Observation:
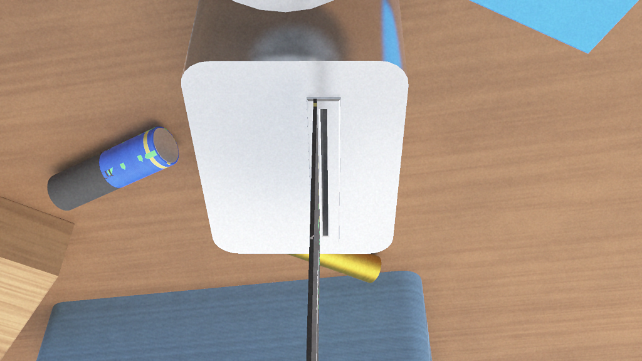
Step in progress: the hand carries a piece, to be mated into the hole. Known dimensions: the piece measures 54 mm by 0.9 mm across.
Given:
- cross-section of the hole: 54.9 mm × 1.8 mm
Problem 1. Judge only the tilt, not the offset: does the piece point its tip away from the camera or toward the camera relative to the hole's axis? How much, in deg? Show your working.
If it were straight, the piece would be seen about 47° from end-on
It's seen about 47° from end-on
Its rear end leans 47 - 47 = 0°
Answer: 0°
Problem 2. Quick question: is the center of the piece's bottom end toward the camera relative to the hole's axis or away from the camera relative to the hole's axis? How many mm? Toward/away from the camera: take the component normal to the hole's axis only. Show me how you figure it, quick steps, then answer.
Tip at (317,173), hole at (324,179)
Gap along the axis ≈ 10.9 mm
Pushed straight in, it lands at (317,145)
Its miss has a component of 33.9 px toward the camera
Scale that way ≈ 2.4 px/mm
Offset = 33.9 / 2.4 = 14.1 mm
Answer: Toward, 14.1 mm
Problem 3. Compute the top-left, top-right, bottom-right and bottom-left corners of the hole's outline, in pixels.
(320,111), (327,111), (328,235), (322,235)
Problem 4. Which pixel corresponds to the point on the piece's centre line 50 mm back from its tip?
(313,339)
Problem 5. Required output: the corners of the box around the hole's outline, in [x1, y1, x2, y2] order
[320, 111, 328, 235]
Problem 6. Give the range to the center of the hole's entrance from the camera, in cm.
20.9 cm
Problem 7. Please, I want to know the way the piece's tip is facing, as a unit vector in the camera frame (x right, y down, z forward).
[0.01, -0.74, 0.67]
